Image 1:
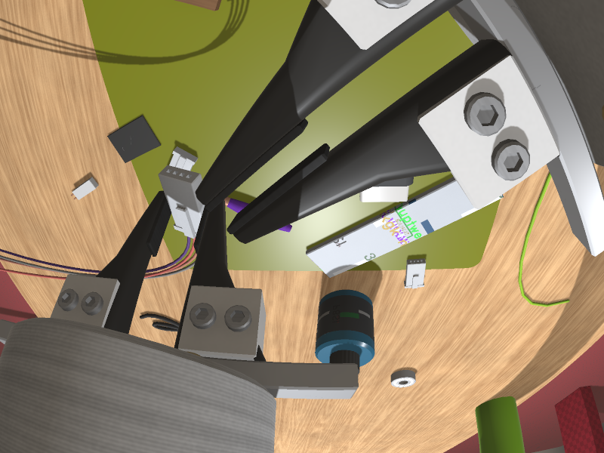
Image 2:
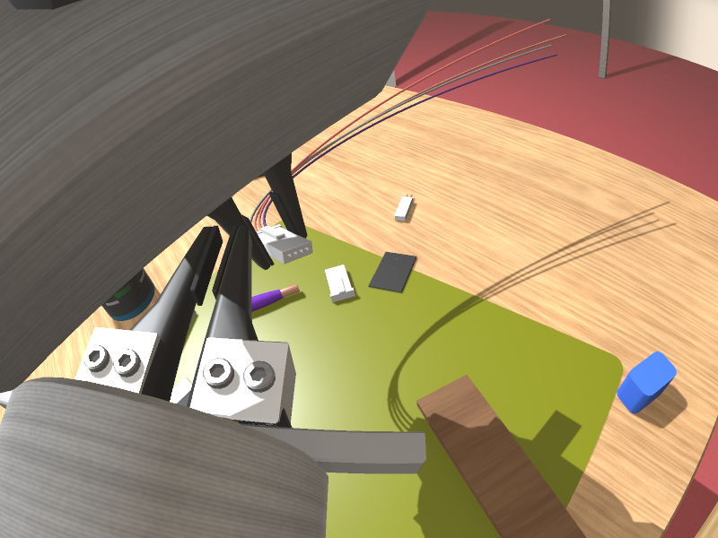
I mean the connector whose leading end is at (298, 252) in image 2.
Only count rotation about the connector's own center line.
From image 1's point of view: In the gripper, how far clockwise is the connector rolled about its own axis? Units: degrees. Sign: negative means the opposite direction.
19.7

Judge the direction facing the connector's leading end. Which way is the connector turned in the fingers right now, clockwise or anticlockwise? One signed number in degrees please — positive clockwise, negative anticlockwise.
19.7

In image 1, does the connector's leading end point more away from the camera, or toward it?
Toward

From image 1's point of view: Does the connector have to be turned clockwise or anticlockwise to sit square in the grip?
Anticlockwise

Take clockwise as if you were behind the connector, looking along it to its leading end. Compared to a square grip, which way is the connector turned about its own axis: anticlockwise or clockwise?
Anticlockwise
